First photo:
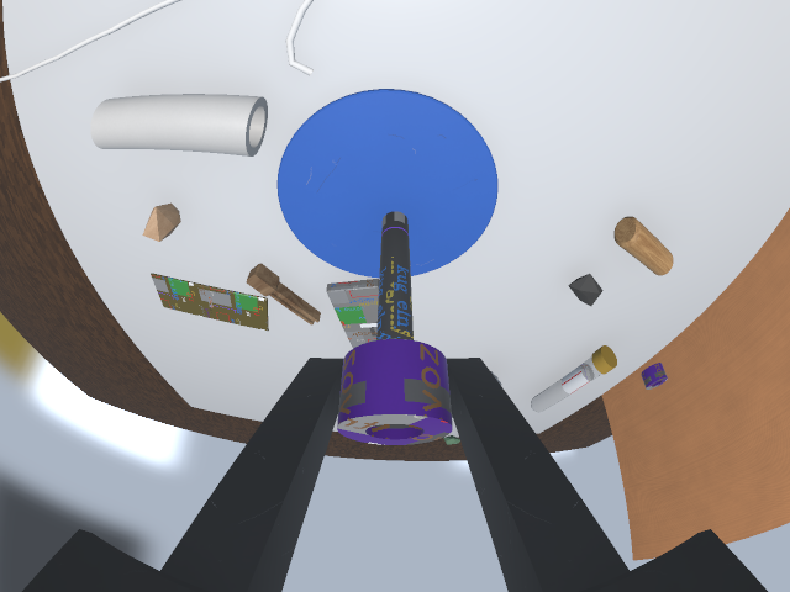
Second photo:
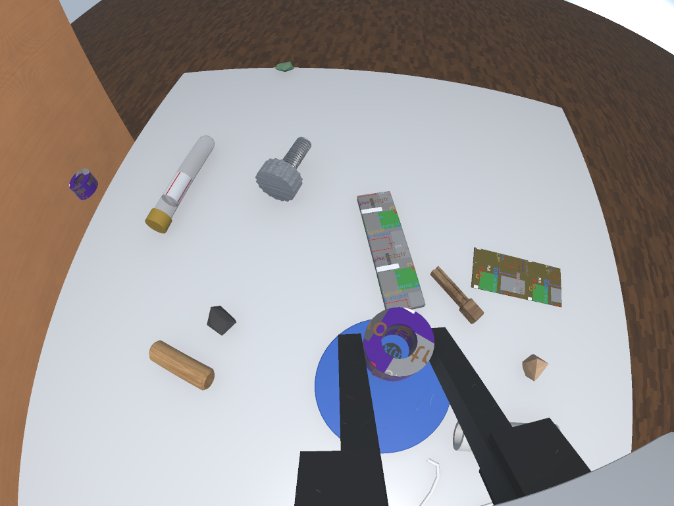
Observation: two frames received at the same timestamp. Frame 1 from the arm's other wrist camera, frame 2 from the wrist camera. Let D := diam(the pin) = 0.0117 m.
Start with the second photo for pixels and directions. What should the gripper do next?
It's lined up and straight, so guide it straight on.
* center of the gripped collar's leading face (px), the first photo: (395, 366)
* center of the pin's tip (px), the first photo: (395, 339)
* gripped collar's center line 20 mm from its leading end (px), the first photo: (394, 429)
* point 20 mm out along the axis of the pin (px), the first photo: (395, 397)
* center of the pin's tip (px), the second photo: (390, 353)
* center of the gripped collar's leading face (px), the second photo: (393, 350)
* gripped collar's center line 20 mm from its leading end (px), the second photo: (399, 341)
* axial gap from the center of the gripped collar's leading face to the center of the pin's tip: 10 mm
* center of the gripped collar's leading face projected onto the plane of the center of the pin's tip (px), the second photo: (390, 353)
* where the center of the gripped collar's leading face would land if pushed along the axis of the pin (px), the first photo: (395, 339)
